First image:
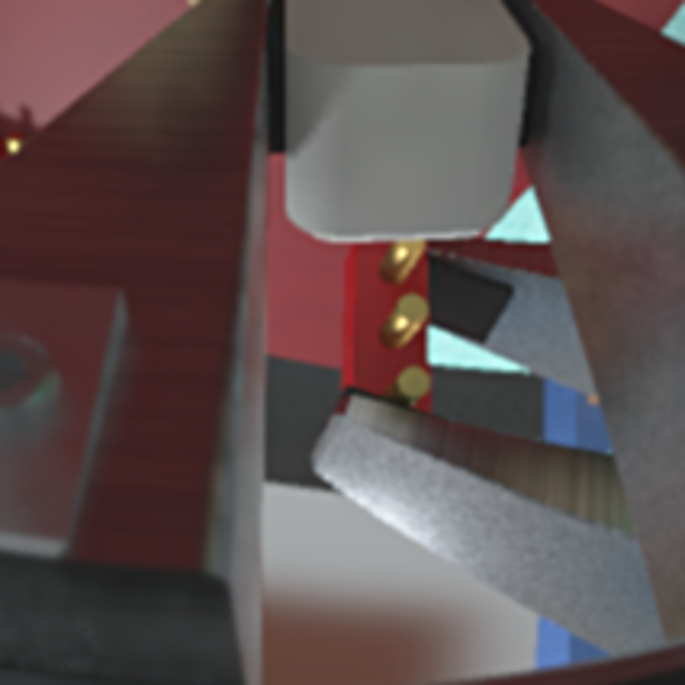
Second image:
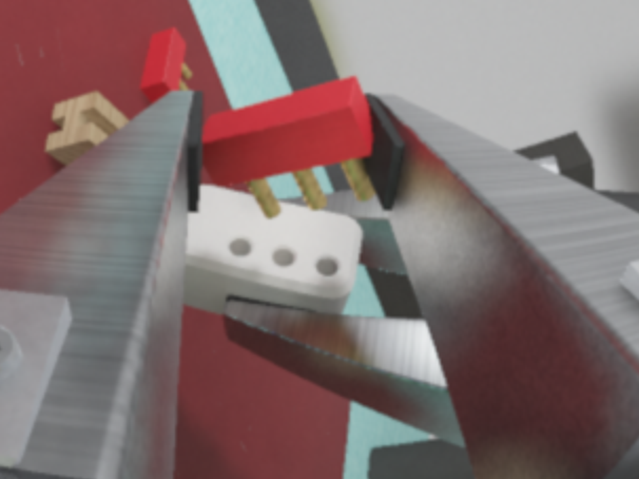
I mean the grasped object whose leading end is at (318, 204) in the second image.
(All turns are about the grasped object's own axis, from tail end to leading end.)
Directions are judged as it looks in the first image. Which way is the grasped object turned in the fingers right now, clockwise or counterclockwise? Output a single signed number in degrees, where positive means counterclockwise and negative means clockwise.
19
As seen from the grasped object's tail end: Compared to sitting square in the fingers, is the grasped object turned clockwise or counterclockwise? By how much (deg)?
19 degrees clockwise
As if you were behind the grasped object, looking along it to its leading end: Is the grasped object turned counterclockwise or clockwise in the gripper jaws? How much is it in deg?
19 degrees clockwise
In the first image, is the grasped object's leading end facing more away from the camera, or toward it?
toward
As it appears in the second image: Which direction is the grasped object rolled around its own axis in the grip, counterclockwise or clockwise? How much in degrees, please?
19 degrees clockwise
